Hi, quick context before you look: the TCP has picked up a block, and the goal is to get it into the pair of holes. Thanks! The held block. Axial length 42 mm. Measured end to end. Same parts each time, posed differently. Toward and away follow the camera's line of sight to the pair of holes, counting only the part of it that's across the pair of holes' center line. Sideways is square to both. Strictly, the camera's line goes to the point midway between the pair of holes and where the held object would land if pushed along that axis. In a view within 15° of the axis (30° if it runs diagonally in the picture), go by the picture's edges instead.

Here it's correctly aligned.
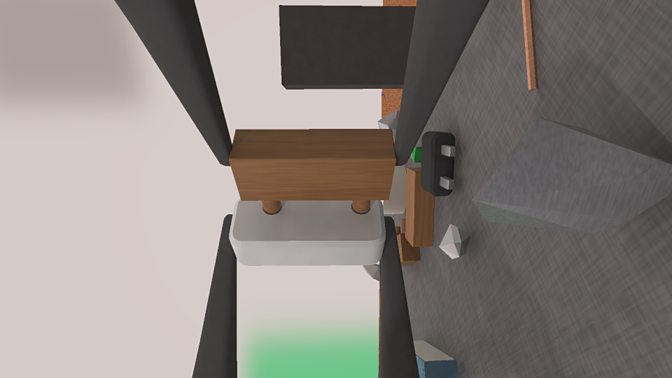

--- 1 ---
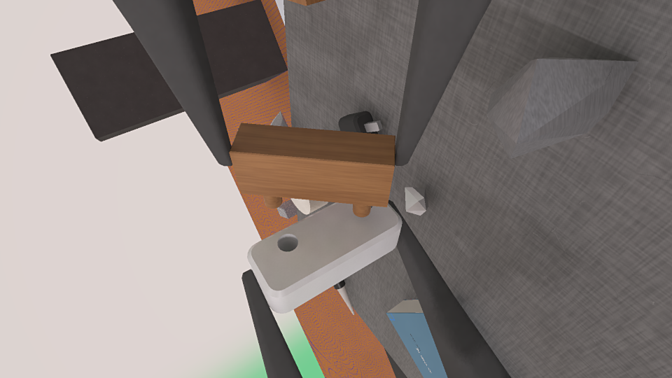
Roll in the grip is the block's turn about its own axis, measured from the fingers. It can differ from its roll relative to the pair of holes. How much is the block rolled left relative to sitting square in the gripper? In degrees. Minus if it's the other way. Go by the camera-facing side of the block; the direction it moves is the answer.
7.0

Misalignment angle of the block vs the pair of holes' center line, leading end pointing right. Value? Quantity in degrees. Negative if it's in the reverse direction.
0.5

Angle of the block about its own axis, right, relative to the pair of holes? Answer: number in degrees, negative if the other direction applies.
-39.4
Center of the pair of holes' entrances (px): (327,221)
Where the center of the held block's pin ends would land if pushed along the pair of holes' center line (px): (317,208)

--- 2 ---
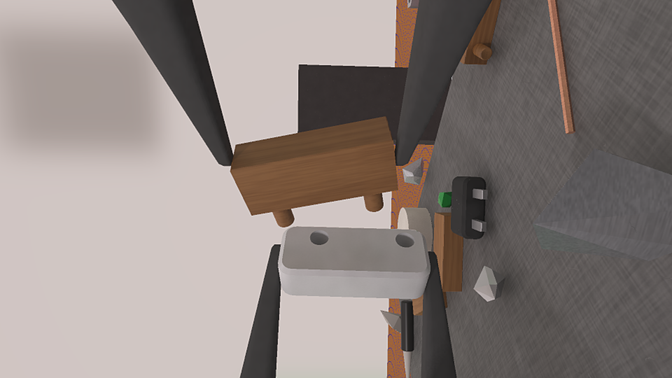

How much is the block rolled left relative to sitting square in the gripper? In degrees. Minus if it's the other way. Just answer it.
-3.1

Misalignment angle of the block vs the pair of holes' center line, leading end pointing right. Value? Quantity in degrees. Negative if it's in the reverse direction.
10.9

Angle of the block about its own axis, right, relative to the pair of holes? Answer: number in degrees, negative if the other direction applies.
5.3
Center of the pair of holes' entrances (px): (362,238)
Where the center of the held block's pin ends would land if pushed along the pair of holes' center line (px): (330,235)

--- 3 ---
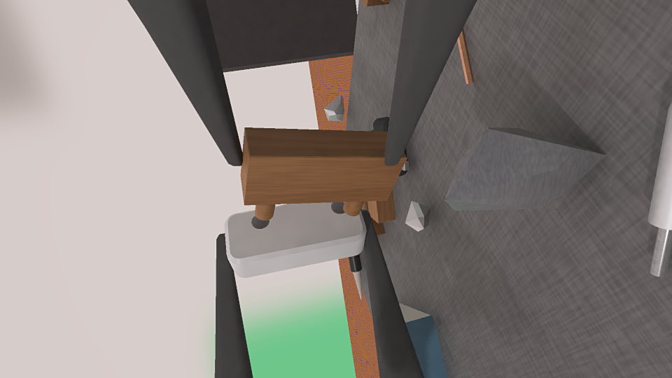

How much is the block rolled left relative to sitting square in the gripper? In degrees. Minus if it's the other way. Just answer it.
-14.1

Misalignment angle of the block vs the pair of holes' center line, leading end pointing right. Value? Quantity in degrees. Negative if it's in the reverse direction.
-13.1

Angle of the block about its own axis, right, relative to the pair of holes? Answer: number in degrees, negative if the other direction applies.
0.3
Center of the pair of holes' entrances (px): (300,213)
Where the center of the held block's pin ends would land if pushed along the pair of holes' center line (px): (310,232)

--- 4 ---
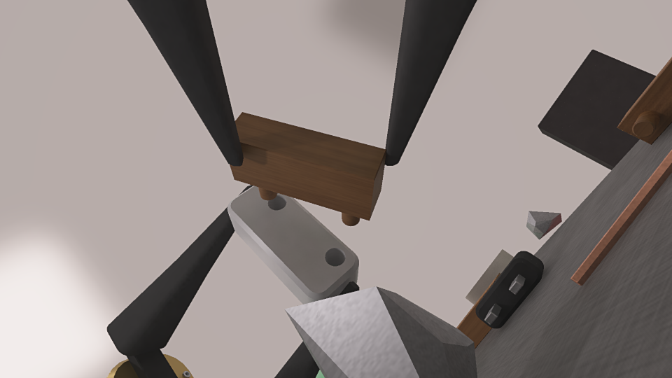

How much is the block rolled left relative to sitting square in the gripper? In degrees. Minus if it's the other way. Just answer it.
20.9

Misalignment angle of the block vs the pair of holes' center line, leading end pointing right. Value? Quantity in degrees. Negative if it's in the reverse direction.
0.1

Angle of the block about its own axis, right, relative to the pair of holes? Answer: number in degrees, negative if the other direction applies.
25.9
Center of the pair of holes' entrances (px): (304,228)
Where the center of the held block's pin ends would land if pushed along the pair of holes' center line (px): (309,215)

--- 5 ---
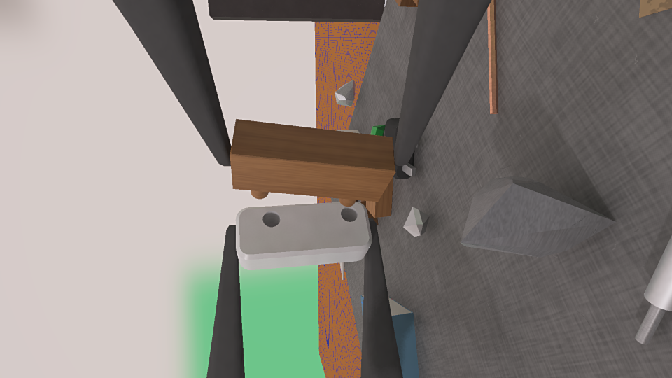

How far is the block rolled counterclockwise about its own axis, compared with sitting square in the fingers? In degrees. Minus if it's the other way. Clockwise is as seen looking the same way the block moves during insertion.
-0.5

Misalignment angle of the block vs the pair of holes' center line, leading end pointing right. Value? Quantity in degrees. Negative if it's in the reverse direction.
-3.3

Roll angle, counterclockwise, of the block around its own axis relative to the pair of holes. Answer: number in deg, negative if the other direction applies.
-7.5
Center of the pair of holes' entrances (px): (311,216)
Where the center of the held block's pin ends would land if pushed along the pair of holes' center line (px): (301,217)

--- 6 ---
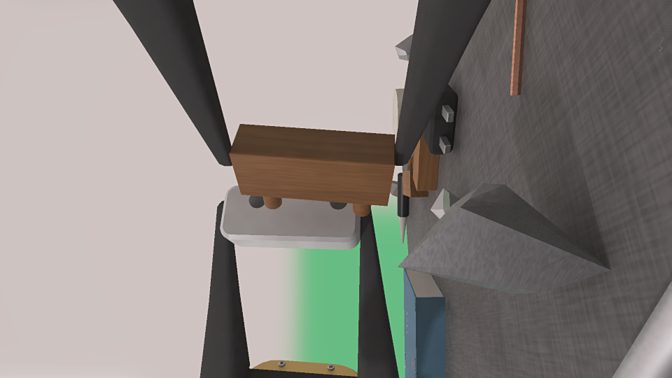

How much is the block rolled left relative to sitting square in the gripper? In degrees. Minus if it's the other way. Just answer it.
5.9

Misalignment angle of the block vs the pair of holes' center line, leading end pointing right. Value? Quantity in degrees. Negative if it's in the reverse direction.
-12.9

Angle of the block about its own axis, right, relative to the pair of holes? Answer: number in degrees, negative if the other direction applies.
-1.8
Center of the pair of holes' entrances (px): (297,200)
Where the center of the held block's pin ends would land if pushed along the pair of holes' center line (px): (320,213)

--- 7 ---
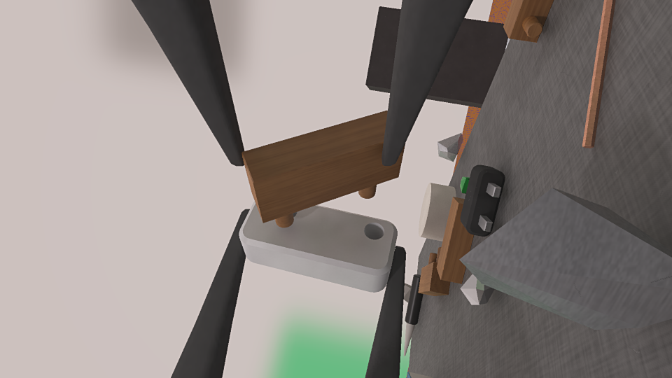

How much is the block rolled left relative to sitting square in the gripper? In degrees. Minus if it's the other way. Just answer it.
-22.8

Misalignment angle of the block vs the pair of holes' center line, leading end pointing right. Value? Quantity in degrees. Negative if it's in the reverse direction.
0.0

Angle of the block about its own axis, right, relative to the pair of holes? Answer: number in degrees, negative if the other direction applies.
38.2
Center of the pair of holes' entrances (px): (330,221)
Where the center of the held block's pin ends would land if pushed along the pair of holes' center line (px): (327,209)
